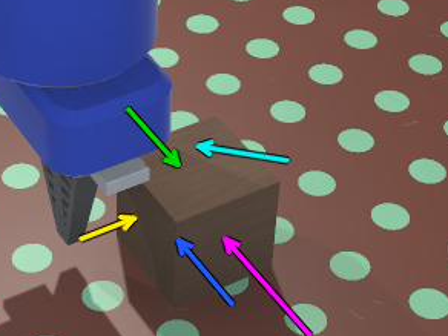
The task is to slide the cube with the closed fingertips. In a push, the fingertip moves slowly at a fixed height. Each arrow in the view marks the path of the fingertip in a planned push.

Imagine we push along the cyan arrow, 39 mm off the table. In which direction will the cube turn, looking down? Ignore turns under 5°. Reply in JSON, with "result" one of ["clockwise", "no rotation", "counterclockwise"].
{"result": "counterclockwise"}
